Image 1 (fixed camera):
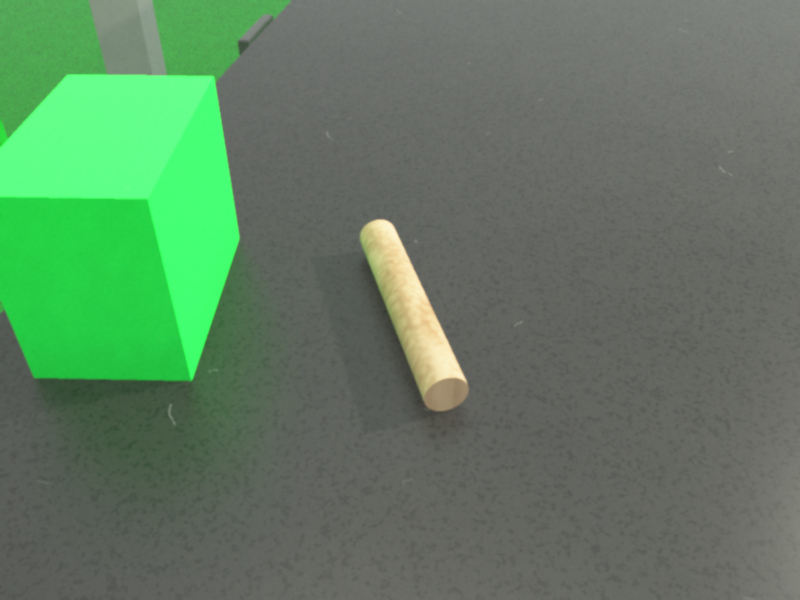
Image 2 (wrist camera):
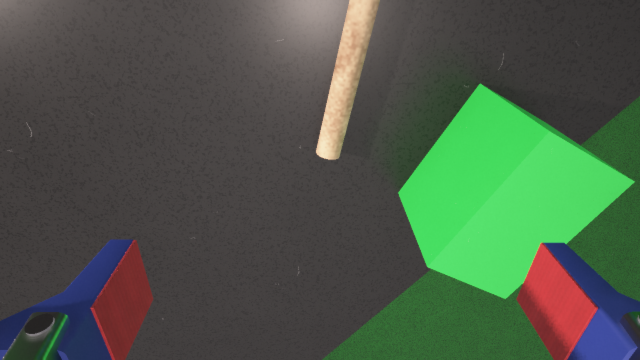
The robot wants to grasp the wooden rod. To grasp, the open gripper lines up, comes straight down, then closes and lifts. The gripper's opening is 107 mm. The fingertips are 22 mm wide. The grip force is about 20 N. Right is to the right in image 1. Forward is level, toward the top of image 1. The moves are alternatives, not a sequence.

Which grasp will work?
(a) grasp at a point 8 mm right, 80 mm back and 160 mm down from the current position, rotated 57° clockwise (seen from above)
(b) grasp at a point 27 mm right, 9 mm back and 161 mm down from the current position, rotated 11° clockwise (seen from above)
(b)

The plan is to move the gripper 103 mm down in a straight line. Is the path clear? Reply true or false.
true
